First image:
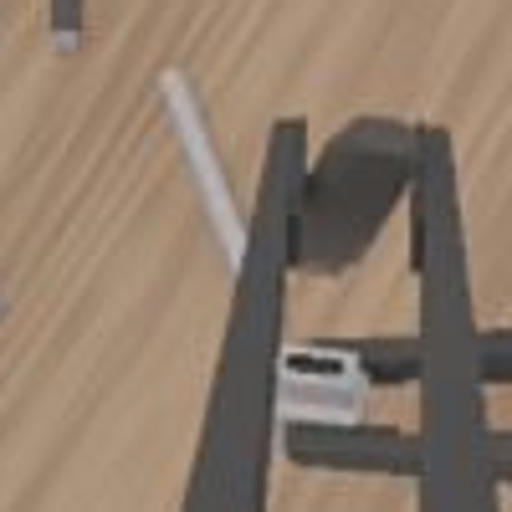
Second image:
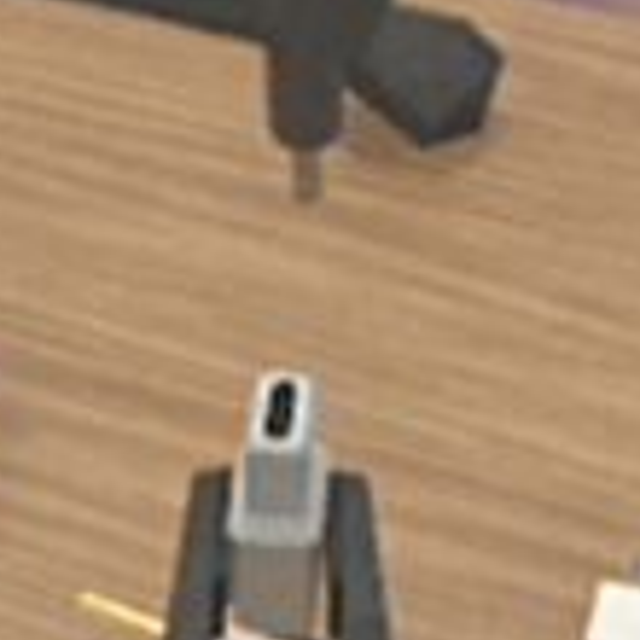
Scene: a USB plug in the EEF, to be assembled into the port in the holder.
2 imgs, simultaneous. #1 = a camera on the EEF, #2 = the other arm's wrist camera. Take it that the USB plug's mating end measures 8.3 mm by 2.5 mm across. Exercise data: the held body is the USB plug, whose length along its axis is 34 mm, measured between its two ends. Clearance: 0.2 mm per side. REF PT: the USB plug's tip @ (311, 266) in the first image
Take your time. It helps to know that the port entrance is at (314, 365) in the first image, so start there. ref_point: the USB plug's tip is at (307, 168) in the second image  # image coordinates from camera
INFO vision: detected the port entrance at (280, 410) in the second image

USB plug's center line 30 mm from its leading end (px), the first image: (373, 152)
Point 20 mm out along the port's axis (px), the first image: (309, 301)
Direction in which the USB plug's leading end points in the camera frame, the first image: [-0.21, 0.49, 0.84]
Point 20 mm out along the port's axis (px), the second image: (282, 226)
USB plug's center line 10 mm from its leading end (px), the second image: (304, 80)
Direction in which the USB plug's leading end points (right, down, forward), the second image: [0.05, 0.55, 0.83]
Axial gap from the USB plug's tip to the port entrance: 25.9 mm
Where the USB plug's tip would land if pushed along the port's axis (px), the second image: (302, 412)
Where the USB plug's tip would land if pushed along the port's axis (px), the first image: (317, 352)

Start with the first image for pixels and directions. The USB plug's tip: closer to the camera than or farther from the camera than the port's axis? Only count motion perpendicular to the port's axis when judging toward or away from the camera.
Farther

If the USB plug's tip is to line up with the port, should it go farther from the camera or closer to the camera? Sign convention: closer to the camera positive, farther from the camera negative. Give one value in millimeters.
1.9

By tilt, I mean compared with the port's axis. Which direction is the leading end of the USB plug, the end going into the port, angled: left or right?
left

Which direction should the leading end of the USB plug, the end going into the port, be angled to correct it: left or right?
right

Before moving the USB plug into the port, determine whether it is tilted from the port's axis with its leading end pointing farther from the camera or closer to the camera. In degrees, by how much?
Farther, 4°

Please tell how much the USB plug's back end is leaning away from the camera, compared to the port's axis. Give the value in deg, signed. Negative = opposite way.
-4

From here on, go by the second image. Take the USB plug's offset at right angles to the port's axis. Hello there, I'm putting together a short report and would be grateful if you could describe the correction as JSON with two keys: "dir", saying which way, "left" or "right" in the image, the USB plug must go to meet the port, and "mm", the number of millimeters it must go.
{"dir": "left", "mm": 2.0}
